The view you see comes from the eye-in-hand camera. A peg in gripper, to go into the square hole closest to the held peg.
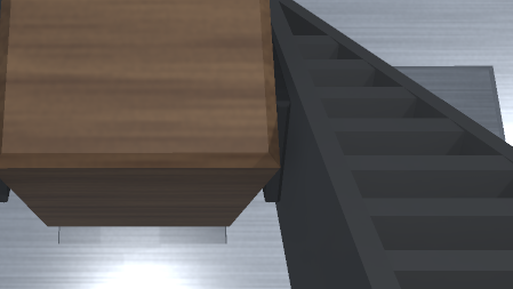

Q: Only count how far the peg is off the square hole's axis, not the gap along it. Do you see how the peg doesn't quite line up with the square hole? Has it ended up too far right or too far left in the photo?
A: It's ended up too far left.
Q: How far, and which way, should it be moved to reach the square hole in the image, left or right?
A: 0.7 mm right
